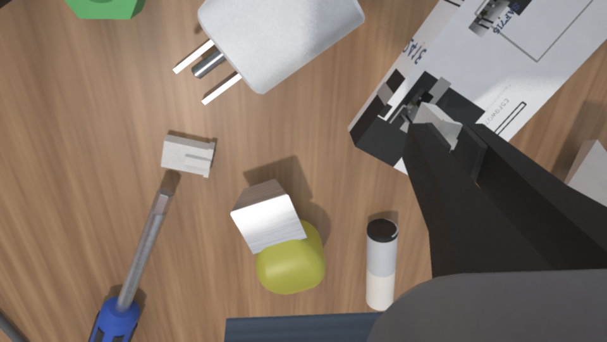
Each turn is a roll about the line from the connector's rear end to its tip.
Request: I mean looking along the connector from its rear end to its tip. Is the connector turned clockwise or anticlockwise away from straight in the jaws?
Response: Clockwise
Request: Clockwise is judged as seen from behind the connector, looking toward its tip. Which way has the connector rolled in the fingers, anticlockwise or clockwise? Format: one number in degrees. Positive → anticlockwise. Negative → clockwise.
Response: -12.9
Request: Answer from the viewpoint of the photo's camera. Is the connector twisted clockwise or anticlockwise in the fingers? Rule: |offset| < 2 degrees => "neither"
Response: Clockwise
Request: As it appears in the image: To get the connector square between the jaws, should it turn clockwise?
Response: No
